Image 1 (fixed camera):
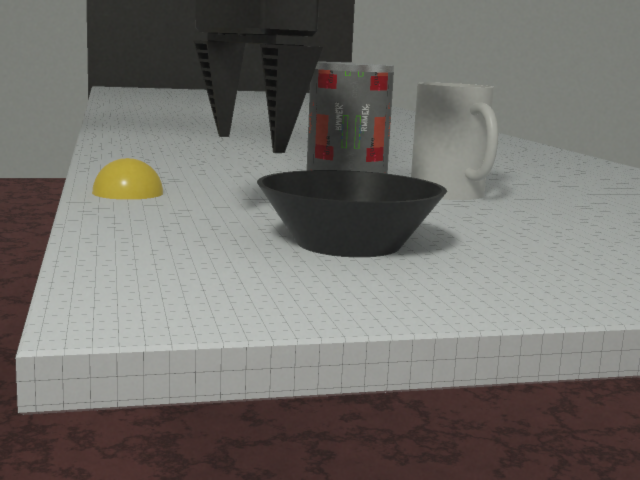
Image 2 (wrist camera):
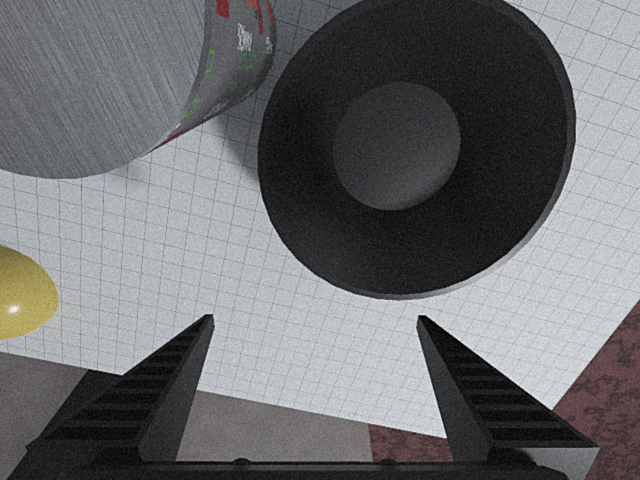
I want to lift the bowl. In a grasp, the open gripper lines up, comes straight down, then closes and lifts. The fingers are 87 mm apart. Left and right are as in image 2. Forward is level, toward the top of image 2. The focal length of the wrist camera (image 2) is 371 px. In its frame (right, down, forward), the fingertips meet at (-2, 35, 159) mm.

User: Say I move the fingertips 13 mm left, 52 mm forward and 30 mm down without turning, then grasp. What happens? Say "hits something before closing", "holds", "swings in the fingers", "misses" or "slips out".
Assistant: swings in the fingers
